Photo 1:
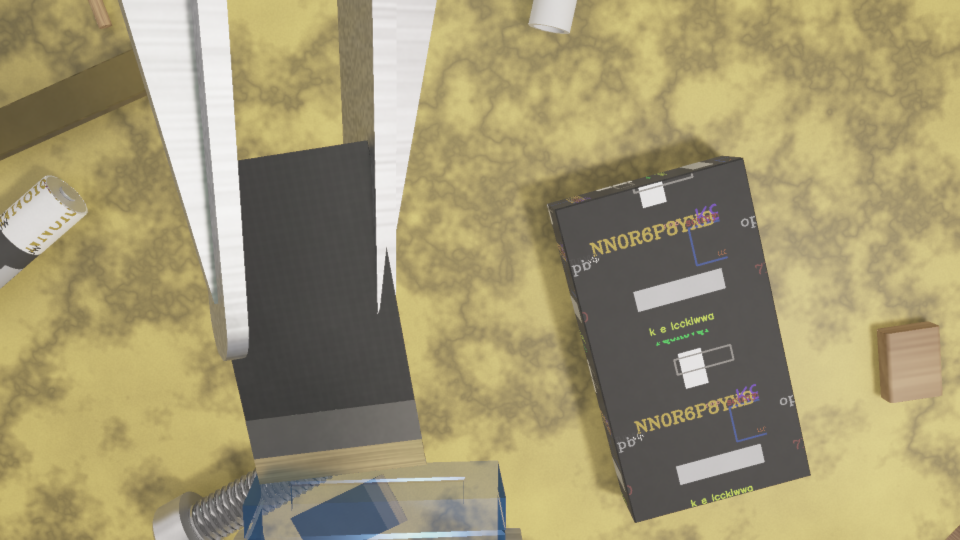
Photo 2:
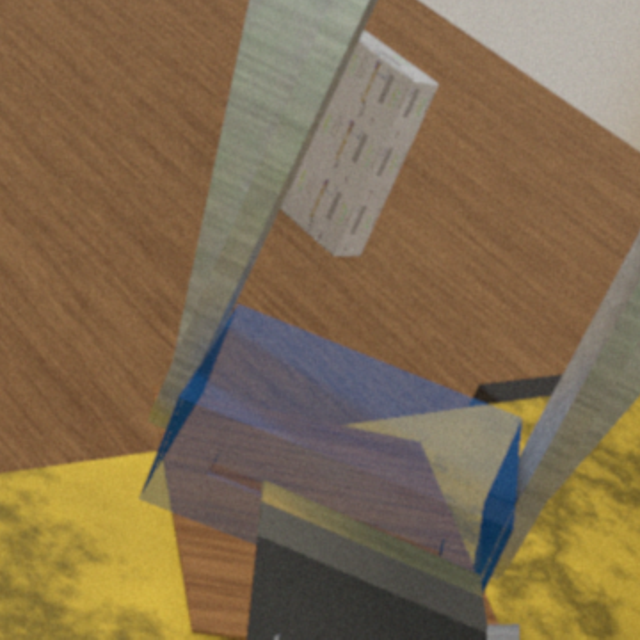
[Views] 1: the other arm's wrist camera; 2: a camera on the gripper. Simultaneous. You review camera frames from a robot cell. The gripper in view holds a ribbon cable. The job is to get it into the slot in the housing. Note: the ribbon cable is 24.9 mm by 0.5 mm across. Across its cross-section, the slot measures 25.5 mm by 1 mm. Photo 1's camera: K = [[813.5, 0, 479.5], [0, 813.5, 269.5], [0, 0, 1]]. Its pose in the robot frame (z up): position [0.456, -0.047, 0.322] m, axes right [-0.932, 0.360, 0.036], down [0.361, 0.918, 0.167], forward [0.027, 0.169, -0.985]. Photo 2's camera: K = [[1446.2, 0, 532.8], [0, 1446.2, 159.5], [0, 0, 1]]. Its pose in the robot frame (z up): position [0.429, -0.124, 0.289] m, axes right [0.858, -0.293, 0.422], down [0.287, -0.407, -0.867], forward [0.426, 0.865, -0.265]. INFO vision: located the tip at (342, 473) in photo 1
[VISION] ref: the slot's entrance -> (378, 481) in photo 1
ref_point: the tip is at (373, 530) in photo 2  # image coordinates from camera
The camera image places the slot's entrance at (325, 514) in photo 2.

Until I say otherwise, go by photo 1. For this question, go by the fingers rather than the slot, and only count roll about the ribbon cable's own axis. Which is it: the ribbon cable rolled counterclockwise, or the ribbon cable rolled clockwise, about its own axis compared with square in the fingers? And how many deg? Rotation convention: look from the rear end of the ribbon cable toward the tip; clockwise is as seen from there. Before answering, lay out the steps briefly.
Across its tip, its midline runs from (264, 483) to (422, 464)
Square in the fingers, that would run from (262, 502) to (416, 447)
So it's rolled about 32° clockwise
Final answer: clockwise, 32 deg

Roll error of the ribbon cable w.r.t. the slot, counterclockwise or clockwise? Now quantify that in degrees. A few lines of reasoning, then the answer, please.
Across its tip, its midline runs from (264, 483) to (422, 464)
Matched to the slot, that would run from (261, 488) to (422, 459)
So it's rolled about 7° clockwise
Final answer: clockwise, 7 deg

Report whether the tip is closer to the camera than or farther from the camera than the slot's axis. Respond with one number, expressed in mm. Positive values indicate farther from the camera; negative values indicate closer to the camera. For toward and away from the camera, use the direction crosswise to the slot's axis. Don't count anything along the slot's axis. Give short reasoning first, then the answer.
Photo 1: tip at (342, 473), slot at (378, 481)
Photo 2: tip at (373, 530), slot at (325, 514)
Let g be the gap along the axis, d the offset away from photo 1's camera, and s the offset to the right in photo 1
s ≈ -5.1 mm
In photo 1 it looks 1.4 mm out along the axis: 0.9 g + 0.44 d + 0.01 s = 1.4
In photo 2 it looks 0.1 mm out along the axis: 0.49 g + 0.87 d + 0.01 s = 0.1
Solving: g = 2.1 mm, d = -1.0 mm
Final answer: -1.0

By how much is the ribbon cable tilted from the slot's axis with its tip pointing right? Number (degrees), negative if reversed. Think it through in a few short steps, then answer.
Tip at (342, 473)
30 mm back along its center line: (301, 275)
If it were straight, that would be at (336, 272)
The difference has a component of 34.9 px left
At about 7.38 px/mm, that's 34.9 / 7.38 = 4.7 mm
Its rear end leans asin(4.7 / 30) = 9° that way, so its tip points right
Final answer: 9
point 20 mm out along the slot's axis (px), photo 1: (375, 352)
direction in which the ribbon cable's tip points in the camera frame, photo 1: [0.15, 0.97, 0.21]
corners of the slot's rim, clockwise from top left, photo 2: (213, 465), (440, 554), (437, 562), (209, 473)
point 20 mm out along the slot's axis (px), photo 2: (289, 622)
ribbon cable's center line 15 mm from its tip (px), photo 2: (376, 618)
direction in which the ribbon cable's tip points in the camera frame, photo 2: [-0.12, -0.30, 0.95]
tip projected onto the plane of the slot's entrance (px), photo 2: (376, 520)
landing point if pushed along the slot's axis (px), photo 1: (342, 487)

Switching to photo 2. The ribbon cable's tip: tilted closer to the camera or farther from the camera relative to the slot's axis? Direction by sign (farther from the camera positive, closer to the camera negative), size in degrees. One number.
-1
